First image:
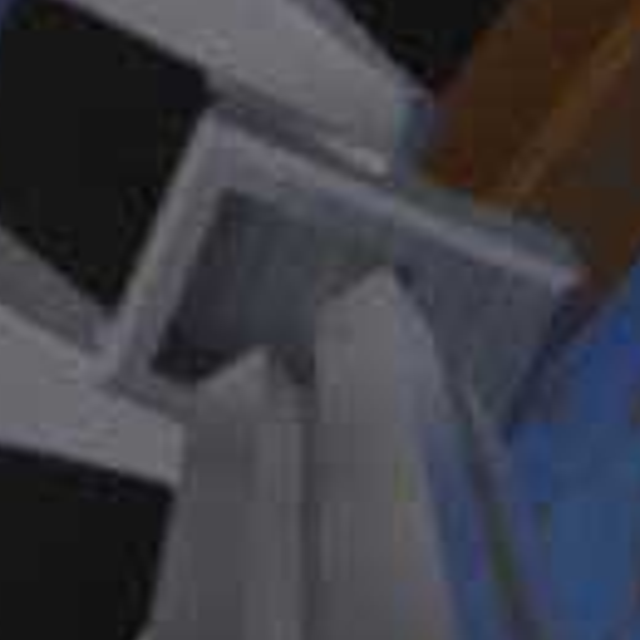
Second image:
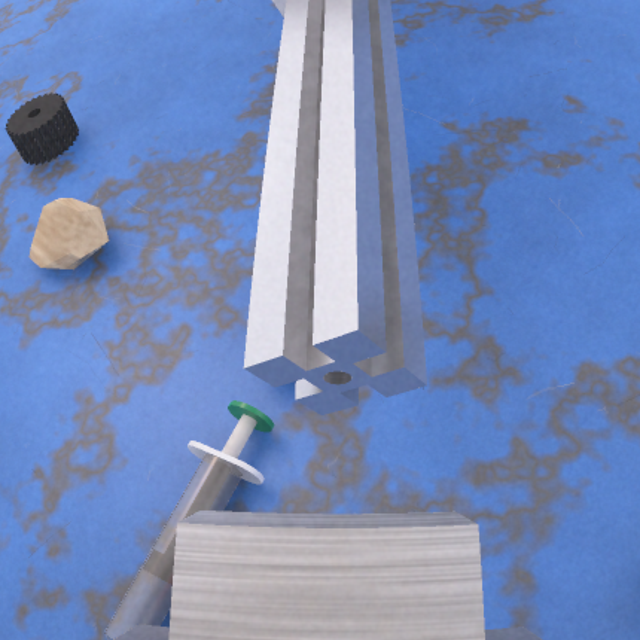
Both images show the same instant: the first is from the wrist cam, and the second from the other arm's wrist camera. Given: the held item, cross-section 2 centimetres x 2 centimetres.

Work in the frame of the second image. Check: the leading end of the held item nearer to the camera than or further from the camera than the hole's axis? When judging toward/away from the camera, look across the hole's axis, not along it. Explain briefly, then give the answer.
Leading end at (337, 378), hole at (333, 537)
Gap along the axis ≈ 25.8 mm
Pushed straight in, it lands at (337, 548)
Its miss has a component of 11.3 px further from the camera
Scale that way ≈ 1.31 px/mm
Offset = 11.3 / 1.31 = 8.6 mm
Final answer: Further

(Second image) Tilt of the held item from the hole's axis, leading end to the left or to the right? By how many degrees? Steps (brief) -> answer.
Leading end at (337, 378)
50 mm back along its center line: (339, 149)
If it were straight, that would be at (338, 140)
The difference has a component of 0.4 px to the right
At about 5.1 px/mm, that's 0.4 / 5.1 = 0.1 mm
Its rear end leans asin(0.1 / 50) = 0° that way
Final answer: 0°

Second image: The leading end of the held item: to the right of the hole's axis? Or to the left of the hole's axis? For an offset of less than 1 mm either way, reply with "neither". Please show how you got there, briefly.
Leading end at (337, 378), hole at (333, 537)
Gap along the axis ≈ 25.8 mm
Pushed straight in, it lands at (337, 548)
Its miss has a component of 3.6 px to the right
Scale that way ≈ 7.78 px/mm
Offset = 3.6 / 7.78 = 0.5 mm
Final answer: neither

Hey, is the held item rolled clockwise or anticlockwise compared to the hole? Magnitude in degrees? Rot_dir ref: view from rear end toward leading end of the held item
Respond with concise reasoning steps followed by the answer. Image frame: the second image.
Across its leading end, its midline runs from (285, 393) to (395, 360)
Matched to the hole, that would run from (271, 377) to (404, 377)
So it's rolled about 34° clockwise
Final answer: Clockwise, 34°

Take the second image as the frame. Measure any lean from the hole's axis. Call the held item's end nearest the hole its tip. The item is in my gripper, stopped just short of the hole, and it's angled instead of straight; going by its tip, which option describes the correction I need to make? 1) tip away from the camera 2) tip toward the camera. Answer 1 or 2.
1
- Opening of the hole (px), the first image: (280, 319)
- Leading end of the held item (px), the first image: (352, 418)
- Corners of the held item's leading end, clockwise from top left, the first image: (196, 386), (385, 266), (507, 447), (321, 563)
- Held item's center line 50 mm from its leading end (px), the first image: (369, 614)
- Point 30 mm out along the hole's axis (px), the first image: (261, 387)
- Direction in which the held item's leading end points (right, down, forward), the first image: [-0.04, 0.00, 1.00]
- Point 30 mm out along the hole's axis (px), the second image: (334, 325)
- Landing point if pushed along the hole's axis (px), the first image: (358, 355)
